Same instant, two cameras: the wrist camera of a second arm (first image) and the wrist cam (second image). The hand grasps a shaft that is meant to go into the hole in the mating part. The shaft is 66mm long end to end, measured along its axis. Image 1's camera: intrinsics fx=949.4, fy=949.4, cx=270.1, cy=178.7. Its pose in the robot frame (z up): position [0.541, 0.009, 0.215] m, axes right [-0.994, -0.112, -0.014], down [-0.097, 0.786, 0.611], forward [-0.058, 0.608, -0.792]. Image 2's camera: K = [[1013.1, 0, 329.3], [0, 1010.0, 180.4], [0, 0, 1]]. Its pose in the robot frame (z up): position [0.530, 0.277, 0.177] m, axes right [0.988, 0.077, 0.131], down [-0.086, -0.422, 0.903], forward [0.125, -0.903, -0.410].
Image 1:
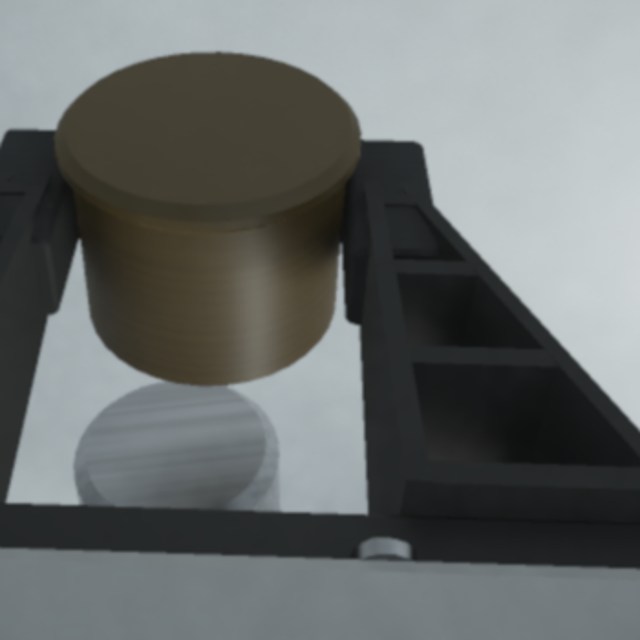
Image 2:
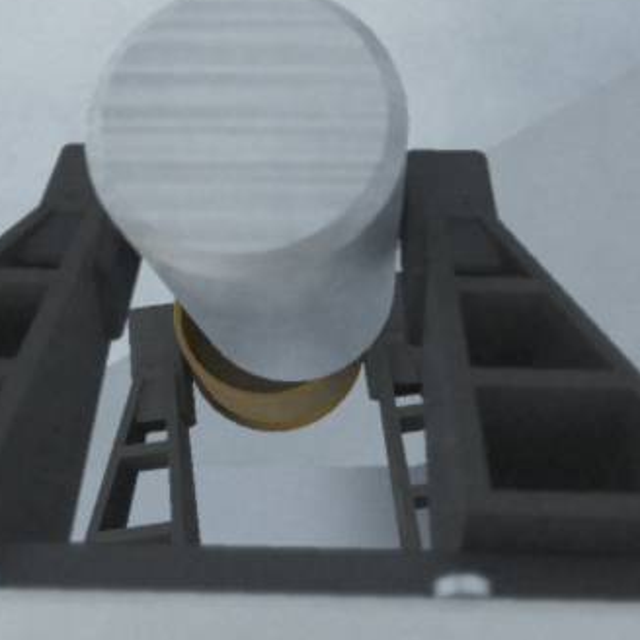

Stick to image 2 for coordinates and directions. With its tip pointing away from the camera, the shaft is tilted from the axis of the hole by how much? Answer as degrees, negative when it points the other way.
2

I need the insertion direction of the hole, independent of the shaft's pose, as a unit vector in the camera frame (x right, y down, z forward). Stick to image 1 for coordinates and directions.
[0.02, -0.81, -0.58]

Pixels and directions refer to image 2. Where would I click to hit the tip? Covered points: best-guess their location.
(294,283)

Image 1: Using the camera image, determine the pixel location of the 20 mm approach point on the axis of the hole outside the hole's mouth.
(215,394)

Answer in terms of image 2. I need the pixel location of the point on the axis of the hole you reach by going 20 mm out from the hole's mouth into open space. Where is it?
(257,274)

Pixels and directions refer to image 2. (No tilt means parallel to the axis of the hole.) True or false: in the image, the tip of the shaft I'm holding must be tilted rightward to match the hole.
False

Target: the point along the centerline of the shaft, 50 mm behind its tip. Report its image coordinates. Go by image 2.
(261,173)

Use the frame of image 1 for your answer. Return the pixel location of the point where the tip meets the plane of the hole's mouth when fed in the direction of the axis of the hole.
(168,315)

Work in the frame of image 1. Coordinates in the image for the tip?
(176,444)

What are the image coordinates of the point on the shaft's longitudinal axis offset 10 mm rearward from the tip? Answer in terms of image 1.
(180,488)

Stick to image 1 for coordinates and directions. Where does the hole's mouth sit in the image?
(213,295)

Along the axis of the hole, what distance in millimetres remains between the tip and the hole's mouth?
26.5 mm

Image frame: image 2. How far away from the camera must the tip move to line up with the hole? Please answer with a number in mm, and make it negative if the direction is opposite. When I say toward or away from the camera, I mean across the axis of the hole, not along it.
4.7

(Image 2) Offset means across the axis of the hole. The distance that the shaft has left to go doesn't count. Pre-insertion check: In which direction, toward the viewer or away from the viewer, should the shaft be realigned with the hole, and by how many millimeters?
Away from the viewer, 4.7 mm

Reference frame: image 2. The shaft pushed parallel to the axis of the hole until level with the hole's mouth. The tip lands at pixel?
(301,324)

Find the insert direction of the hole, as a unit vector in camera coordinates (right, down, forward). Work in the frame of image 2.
[0.01, 0.38, 0.93]

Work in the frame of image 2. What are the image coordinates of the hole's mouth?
(266,306)

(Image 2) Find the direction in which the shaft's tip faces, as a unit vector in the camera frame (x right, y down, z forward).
[0.04, 0.33, 0.94]

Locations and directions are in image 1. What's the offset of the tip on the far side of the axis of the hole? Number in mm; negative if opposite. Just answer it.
-3.5

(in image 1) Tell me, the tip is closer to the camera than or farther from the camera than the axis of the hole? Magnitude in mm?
closer, 3.5 mm

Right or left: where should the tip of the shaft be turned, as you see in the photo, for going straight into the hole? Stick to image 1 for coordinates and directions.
right

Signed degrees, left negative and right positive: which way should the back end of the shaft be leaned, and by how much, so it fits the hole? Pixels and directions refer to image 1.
-2°
